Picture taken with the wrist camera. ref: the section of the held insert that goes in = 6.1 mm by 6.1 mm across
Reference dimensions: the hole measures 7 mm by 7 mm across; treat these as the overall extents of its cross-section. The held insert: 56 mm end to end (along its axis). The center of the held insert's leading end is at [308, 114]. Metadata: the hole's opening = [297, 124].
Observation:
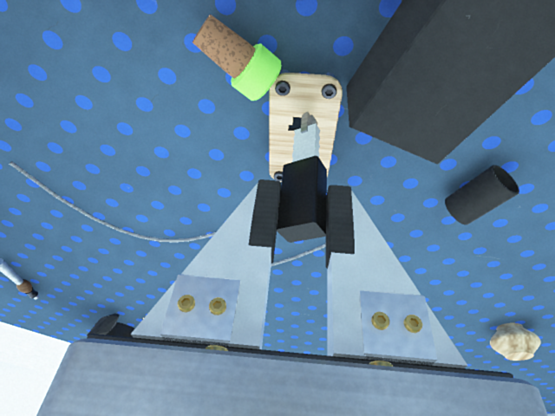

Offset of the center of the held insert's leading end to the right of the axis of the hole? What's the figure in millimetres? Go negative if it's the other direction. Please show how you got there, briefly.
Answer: Tip at [308, 114], hole at [297, 124]
Gap along the axis ≈ 2.3 mm
Pushed straight in, it lands at [308, 111]
Its miss has a component of 10.4 px to the right
Scale that way ≈ 2.34 px/mm
Offset = 10.4 / 2.34 = 4.4 mm
So: 4.4

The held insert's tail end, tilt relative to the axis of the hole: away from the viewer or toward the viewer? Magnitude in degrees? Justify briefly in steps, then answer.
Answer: If it were straight, the held insert would be seen about 35° from end-on
It's seen about 42° from end-on
Its tail end leans 42 - 35 = 7° away from the viewer, so its tip points toward the viewer
So: 7° away

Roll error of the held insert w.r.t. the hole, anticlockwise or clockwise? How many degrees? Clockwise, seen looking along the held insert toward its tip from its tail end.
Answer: 30° anticlockwise

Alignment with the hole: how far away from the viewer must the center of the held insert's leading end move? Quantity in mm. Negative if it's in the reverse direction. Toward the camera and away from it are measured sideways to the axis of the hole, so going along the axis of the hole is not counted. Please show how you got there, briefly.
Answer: Tip at [308, 114], hole at [297, 124]
Gap along the axis ≈ 2.3 mm
Pushed straight in, it lands at [308, 111]
Its miss has a component of 13.6 px toward the viewer
Scale that way ≈ 1.94 px/mm
Offset = 13.6 / 1.94 = 7.0 mm
So: 7.0
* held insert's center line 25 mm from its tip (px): [305, 160]
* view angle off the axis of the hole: 37°
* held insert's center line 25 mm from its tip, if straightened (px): [306, 154]
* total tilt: 7°
